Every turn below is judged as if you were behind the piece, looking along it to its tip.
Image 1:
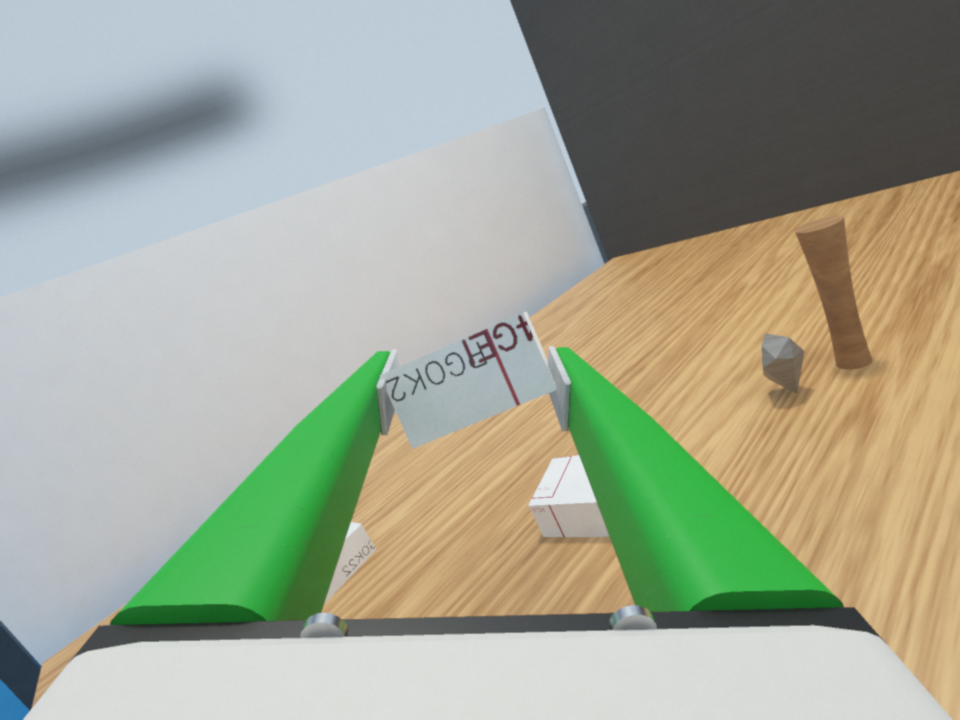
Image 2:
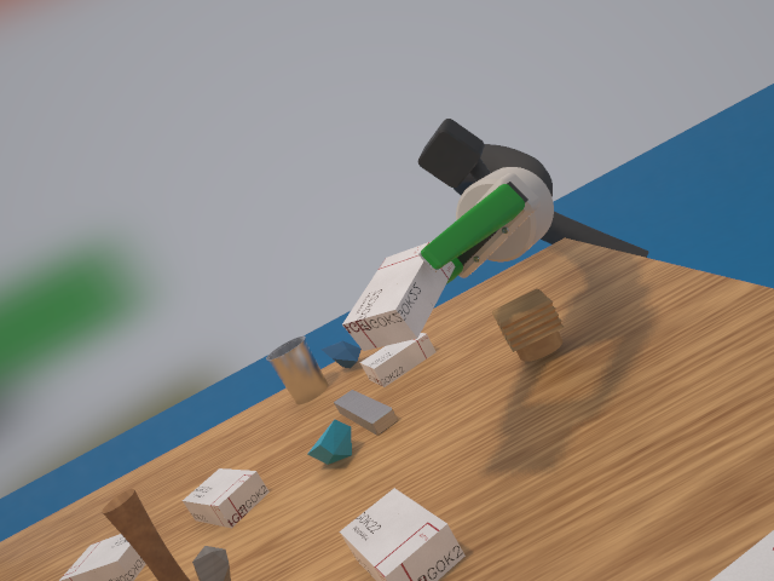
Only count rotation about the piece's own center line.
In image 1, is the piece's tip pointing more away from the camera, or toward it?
away
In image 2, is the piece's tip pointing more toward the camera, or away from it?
toward
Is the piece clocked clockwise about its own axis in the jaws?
no
